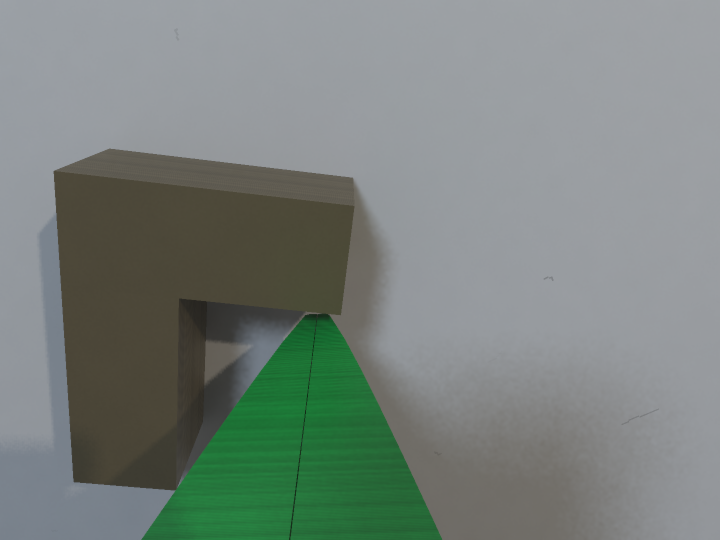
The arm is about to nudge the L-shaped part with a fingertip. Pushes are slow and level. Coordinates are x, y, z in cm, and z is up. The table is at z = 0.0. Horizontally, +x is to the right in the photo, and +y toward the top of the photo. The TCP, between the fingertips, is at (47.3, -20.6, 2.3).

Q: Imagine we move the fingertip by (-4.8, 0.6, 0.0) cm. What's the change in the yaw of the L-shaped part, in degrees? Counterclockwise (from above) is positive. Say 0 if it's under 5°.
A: 0

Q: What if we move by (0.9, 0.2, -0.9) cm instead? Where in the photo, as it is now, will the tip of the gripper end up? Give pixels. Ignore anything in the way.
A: (350, 298)

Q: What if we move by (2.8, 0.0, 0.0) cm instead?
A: (416, 318)

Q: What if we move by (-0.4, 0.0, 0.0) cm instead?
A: (304, 319)
